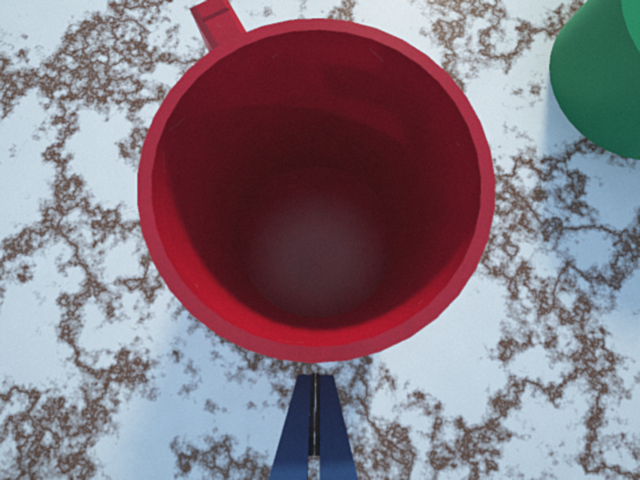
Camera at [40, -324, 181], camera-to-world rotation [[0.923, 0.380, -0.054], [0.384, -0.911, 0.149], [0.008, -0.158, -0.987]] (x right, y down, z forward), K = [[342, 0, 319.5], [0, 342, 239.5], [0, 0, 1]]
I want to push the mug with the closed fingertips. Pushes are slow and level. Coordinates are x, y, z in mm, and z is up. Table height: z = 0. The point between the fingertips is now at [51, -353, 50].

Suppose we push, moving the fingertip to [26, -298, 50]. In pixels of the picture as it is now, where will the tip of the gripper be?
[309, 219]

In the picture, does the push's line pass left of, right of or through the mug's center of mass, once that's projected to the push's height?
Through it

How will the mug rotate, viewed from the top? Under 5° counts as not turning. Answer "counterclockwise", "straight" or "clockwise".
straight

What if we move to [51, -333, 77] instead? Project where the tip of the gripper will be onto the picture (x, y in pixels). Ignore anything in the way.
[339, 338]

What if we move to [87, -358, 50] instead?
[404, 434]

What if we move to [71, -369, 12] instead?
[343, 411]
